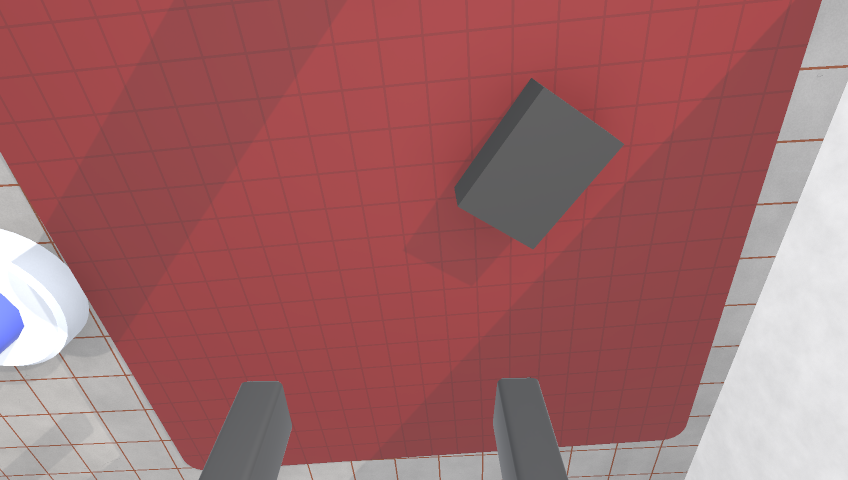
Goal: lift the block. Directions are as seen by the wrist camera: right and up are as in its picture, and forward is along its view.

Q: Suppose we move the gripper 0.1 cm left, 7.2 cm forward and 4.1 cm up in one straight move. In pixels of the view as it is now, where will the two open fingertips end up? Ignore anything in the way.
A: [338, 246] and [465, 244]

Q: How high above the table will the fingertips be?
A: 5.3 cm

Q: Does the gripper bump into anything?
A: No

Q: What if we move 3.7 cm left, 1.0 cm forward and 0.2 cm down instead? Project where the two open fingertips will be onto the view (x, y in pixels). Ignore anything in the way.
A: [174, 396] and [364, 393]

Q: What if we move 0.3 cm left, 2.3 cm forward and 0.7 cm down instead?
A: [303, 396] and [474, 393]
